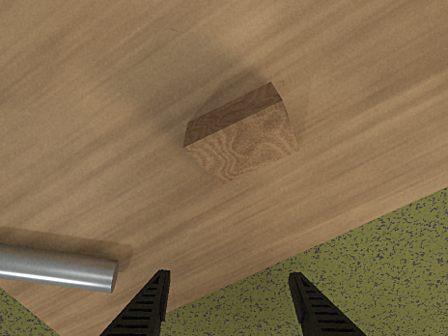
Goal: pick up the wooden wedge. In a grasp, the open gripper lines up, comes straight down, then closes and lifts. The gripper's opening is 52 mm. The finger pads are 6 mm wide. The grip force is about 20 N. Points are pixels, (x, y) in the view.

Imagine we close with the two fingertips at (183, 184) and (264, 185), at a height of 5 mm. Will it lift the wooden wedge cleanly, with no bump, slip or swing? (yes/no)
no
